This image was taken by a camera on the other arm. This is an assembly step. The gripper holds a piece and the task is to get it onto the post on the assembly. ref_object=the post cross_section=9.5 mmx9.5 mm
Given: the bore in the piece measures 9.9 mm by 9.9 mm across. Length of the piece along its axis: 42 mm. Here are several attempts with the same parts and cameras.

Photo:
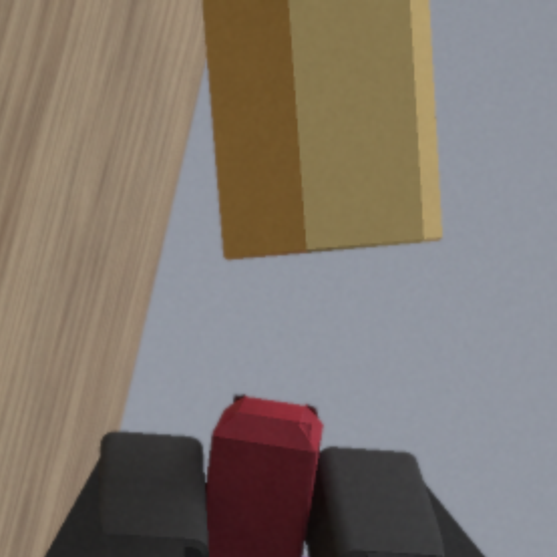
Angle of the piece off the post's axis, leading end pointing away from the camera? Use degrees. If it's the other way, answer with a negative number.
-9.3
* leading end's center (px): [334, 250]
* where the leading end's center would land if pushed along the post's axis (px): [312, 398]
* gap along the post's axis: 14.0 mm

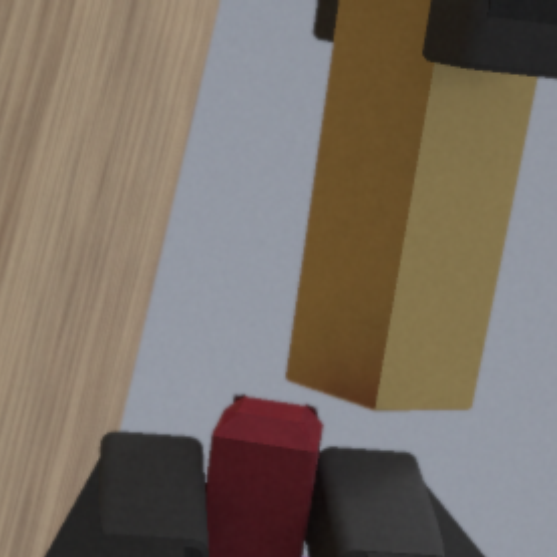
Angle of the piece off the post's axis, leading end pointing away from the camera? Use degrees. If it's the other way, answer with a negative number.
2.4
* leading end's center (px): [379, 380]
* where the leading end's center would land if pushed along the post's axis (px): [378, 386]
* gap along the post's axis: 0.6 mm

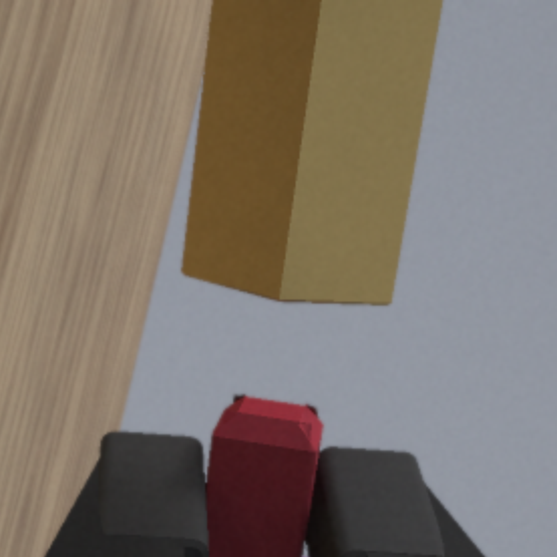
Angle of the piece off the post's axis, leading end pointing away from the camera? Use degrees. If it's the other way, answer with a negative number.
0.0
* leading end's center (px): [290, 280]
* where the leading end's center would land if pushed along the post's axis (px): [272, 408]
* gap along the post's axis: 11.9 mm

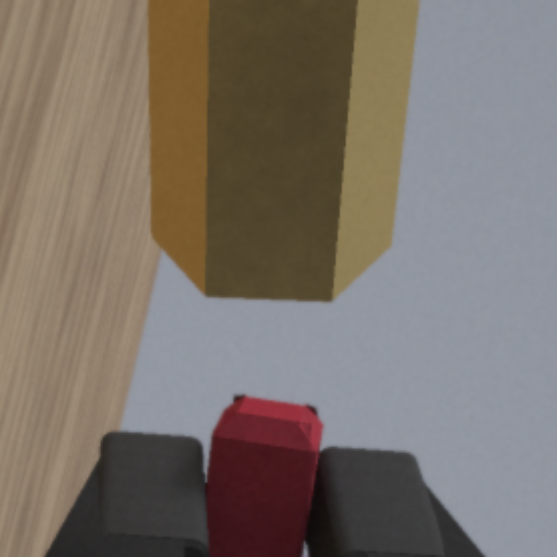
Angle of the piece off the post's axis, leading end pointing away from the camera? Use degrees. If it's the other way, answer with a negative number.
21.6
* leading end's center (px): [270, 244]
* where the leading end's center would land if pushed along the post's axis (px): [248, 407]
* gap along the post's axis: 14.8 mm

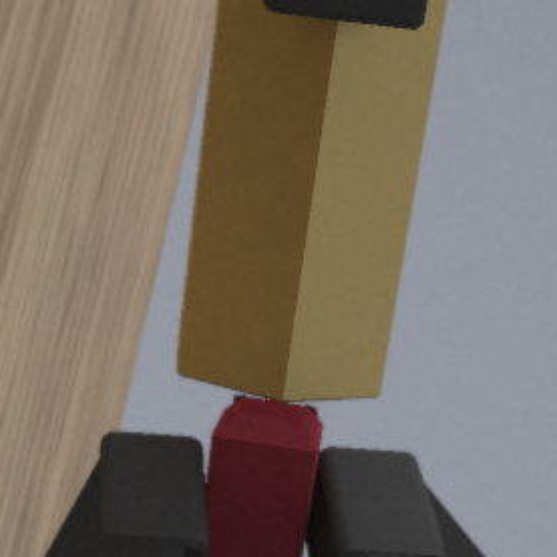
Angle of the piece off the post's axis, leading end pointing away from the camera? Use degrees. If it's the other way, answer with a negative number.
0.0
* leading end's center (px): [274, 372]
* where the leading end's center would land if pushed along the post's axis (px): [270, 403]
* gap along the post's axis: 3.0 mm

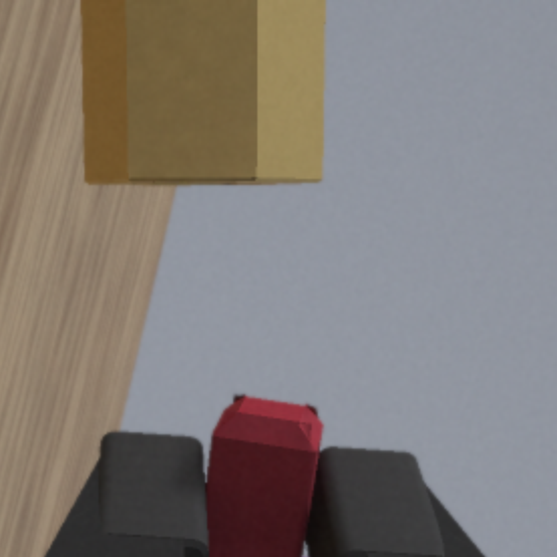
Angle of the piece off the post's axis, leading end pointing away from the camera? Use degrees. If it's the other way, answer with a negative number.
-8.1
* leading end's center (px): [202, 183]
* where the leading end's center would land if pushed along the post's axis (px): [177, 394]
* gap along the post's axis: 19.1 mm

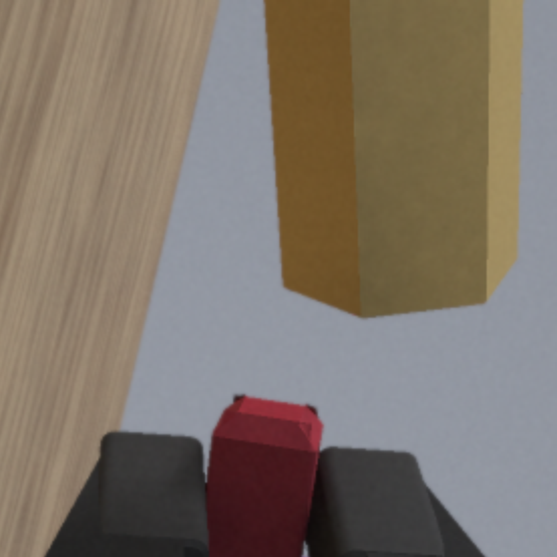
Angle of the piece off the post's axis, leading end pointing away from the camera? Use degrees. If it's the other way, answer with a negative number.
10.6
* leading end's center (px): [400, 275]
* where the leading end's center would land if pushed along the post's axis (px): [375, 421]
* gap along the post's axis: 13.4 mm

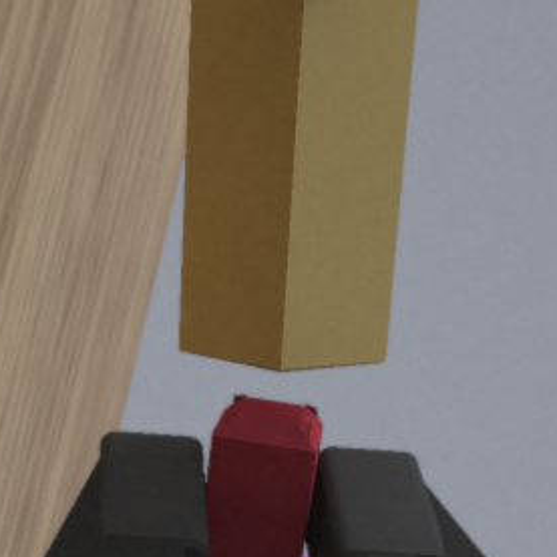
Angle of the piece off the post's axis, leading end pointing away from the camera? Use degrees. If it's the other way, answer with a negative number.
0.6
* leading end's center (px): [282, 343]
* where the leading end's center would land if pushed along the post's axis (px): [273, 404]
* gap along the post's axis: 5.8 mm
